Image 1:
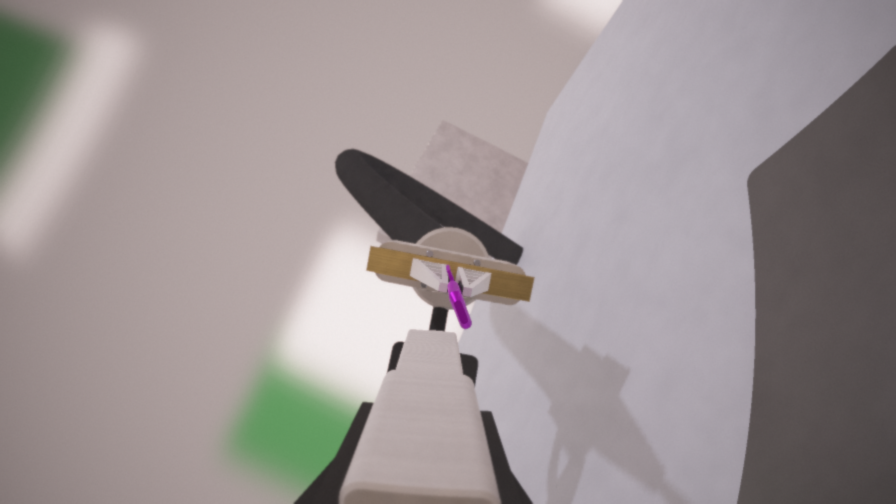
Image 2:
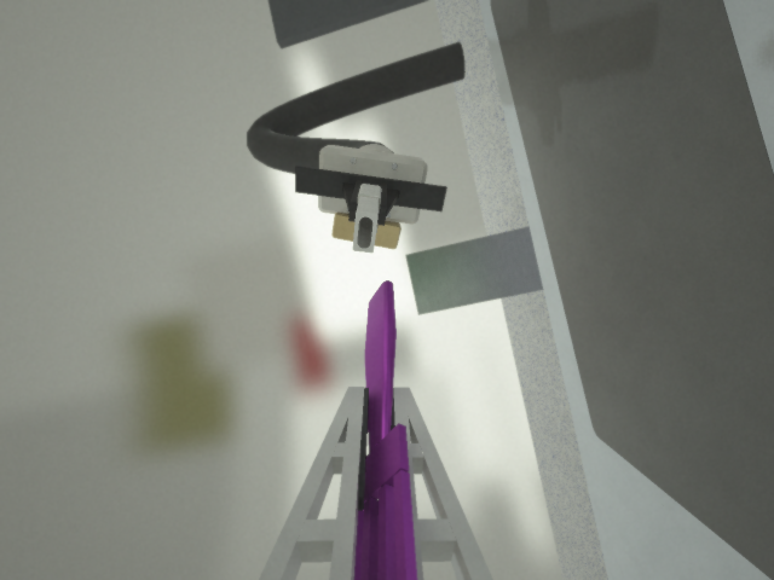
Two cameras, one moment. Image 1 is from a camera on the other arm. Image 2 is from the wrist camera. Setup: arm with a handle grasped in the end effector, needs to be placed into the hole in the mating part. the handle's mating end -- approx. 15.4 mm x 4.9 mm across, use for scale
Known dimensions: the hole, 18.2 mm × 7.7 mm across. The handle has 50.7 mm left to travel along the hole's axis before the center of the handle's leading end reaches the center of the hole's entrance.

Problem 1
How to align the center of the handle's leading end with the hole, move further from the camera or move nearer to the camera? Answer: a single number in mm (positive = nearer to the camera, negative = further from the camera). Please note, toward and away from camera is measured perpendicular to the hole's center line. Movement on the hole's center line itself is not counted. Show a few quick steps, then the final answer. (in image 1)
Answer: Leading end at [461, 312], hole at [429, 373]
Gap along the axis ≈ 50.7 mm
Pushed straight in, it lands at [471, 349]
Its miss has a component of 20.5 px nearer to the camera
Scale that way ≈ 3.78 px/mm
Offset = 20.5 / 3.78 = 5.4 mm
So: -5.4

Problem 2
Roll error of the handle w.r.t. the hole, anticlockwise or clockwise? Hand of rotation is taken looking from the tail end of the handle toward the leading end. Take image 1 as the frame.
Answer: Clockwise

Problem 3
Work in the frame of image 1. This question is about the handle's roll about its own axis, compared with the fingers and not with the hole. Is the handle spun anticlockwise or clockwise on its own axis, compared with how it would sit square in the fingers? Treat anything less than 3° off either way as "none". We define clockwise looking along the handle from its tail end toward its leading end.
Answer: Clockwise

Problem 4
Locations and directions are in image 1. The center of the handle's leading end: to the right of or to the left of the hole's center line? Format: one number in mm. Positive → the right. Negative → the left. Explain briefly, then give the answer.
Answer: Leading end at [461, 312], hole at [429, 373]
Gap along the axis ≈ 50.7 mm
Pushed straight in, it lands at [471, 349]
Its miss has a component of 43.4 px to the right
Scale that way ≈ 4.0 px/mm
Offset = 43.4 / 4.0 = 10.8 mm
So: 10.8
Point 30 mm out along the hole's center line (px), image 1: [431, 343]
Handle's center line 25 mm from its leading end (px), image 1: [458, 301]
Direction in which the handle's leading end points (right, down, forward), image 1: [0.02, 0.05, -1.00]
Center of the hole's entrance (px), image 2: [365, 233]
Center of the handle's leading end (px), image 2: [380, 290]
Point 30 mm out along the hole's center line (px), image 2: [361, 253]
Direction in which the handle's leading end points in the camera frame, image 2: [-0.01, -0.48, 0.88]
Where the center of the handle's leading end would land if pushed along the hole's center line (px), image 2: [381, 247]
